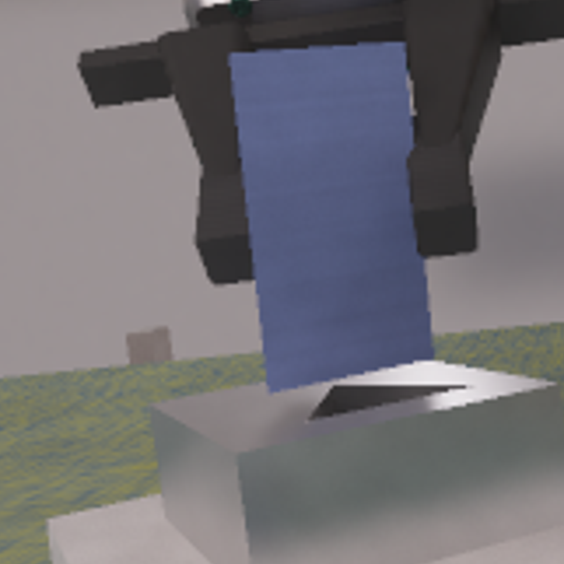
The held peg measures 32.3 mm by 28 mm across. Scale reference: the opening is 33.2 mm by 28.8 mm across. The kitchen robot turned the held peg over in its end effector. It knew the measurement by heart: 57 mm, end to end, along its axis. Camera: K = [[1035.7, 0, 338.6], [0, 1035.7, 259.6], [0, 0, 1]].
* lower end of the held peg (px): [332, 367]
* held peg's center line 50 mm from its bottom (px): [303, 92]
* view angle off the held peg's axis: 77°
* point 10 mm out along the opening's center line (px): [366, 341]
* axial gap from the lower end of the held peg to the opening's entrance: 5 mm
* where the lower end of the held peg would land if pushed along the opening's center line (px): [336, 396]
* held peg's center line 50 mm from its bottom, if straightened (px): [296, 94]
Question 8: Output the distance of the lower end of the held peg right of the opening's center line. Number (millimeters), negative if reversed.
-7
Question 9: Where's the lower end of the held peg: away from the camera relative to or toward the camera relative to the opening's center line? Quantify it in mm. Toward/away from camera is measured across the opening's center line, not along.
Can't tell exactly from this view: somewhere between 1 mm toward and 14 mm away. I'd look again from closer, or from another side.
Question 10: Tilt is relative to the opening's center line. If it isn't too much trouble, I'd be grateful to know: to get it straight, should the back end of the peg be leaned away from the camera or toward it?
Away
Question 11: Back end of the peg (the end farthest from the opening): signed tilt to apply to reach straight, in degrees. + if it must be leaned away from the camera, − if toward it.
5°
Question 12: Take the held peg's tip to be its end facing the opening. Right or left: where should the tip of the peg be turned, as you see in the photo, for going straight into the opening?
right
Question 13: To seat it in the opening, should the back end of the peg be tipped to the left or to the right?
left
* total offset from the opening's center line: 8 mm
